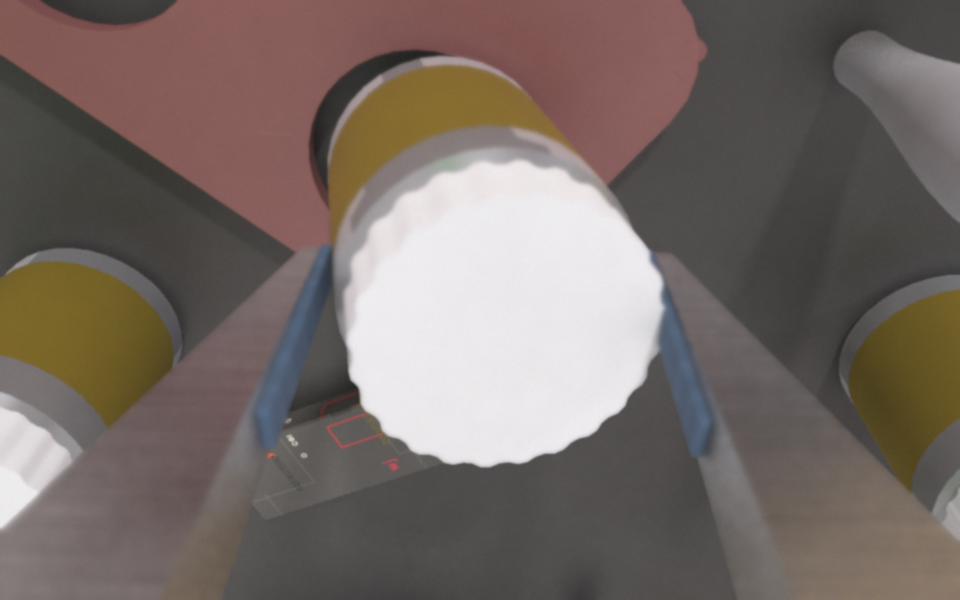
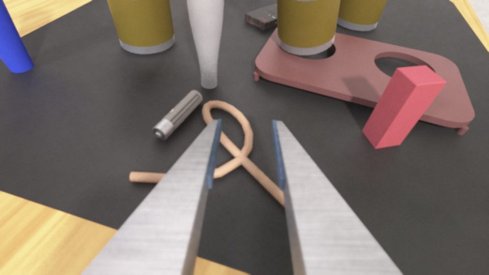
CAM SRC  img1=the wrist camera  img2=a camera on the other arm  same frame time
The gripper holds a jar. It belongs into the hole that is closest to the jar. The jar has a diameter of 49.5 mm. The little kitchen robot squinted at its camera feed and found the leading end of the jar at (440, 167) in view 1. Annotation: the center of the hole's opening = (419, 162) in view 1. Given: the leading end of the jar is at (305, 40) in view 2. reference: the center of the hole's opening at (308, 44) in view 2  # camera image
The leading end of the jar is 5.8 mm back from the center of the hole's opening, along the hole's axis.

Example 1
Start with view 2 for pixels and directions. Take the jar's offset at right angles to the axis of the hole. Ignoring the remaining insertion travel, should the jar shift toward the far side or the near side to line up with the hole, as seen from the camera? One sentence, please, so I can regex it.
It should shift toward the far side.
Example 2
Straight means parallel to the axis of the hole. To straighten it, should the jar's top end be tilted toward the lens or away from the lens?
Away from the lens, 8 degrees.
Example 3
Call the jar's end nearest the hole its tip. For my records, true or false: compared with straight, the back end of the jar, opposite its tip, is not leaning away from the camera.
True
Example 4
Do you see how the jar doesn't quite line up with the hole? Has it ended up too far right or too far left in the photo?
It's ended up too far left.
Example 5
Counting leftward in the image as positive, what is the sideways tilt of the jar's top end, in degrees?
9°
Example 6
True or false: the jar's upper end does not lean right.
true
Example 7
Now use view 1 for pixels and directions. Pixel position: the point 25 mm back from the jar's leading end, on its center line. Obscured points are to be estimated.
(459, 213)
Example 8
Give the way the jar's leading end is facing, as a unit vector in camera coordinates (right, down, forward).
[-0.19, -0.51, 0.84]
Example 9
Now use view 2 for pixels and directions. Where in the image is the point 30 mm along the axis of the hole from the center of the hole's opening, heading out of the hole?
(316, 11)
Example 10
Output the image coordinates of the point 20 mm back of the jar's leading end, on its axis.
(306, 19)
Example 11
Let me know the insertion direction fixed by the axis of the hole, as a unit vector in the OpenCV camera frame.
[-0.06, 0.68, 0.73]
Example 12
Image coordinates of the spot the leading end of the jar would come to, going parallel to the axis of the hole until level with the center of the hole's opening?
(304, 46)
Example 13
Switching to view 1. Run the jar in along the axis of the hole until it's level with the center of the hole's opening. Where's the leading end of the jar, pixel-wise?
(442, 157)
